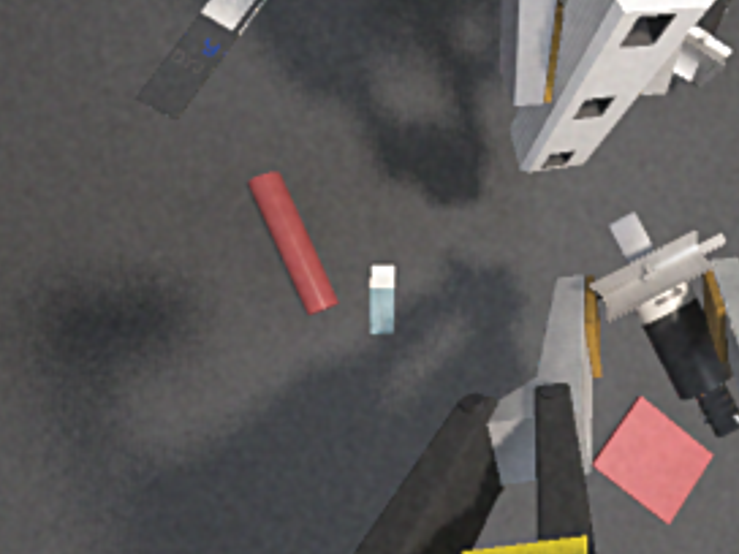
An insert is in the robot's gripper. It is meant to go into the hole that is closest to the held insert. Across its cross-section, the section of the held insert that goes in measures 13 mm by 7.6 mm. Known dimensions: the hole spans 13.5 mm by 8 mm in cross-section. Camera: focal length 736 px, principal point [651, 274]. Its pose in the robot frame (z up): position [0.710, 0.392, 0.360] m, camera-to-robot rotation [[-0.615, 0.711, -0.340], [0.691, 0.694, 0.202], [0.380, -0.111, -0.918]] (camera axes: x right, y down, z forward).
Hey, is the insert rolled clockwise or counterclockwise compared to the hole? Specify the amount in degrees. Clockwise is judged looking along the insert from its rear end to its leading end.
Counterclockwise, 22°

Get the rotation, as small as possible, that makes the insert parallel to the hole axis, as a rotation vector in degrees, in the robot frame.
[1, 1, -14]

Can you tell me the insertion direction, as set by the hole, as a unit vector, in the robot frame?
[-0.57, -0.82, -0.07]

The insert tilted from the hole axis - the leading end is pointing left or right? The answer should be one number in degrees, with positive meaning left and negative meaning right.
13

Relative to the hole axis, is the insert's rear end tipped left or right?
Right

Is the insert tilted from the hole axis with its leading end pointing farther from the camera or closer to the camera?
Closer
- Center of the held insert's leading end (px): [621, 220]
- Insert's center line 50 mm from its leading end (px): [709, 389]
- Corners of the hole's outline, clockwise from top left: [586, 99], [615, 96], [600, 116], [573, 119]
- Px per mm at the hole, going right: 3.8
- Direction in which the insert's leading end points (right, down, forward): [-0.46, -0.89, -0.01]
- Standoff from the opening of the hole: 31.1 mm
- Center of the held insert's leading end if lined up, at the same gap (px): [622, 220]
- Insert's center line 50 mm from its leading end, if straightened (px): [669, 407]
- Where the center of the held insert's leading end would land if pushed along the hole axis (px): [593, 108]
